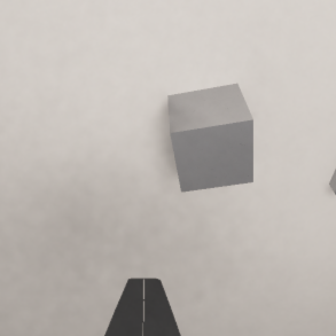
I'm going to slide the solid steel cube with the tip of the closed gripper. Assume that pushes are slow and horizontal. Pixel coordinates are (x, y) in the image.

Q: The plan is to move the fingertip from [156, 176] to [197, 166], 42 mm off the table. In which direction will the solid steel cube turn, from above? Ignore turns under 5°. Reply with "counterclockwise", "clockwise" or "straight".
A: counterclockwise

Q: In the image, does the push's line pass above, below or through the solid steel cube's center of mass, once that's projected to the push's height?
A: Below it

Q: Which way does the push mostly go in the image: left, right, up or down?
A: right
